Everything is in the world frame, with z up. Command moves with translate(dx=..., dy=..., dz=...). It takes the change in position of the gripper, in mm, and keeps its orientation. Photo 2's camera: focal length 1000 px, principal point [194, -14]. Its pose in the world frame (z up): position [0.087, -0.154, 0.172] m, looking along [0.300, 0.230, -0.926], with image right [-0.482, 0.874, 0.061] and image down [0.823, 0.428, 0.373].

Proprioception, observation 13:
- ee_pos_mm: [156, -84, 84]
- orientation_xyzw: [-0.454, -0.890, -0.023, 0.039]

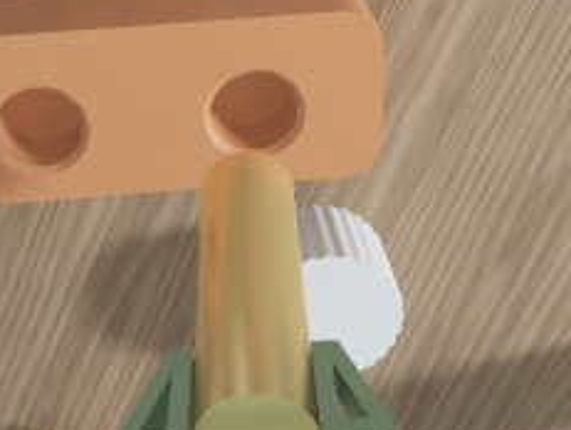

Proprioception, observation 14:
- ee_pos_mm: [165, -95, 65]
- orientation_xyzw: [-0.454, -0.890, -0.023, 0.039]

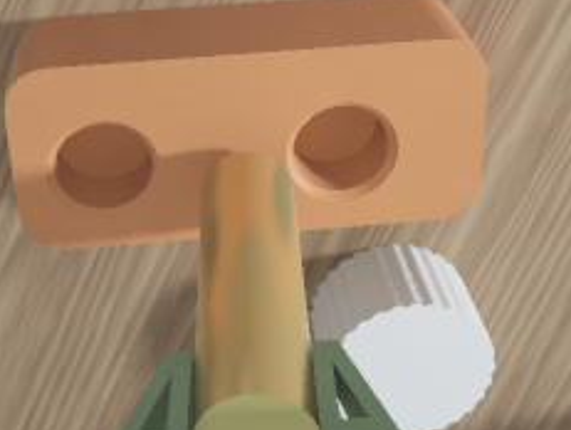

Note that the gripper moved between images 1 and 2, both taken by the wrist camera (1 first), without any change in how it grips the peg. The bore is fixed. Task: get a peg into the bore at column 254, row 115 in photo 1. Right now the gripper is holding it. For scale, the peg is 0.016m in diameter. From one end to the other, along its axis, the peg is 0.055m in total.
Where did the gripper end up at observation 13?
[156, -84, 84]
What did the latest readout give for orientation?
[-0.454, -0.890, -0.023, 0.039]
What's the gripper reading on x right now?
165
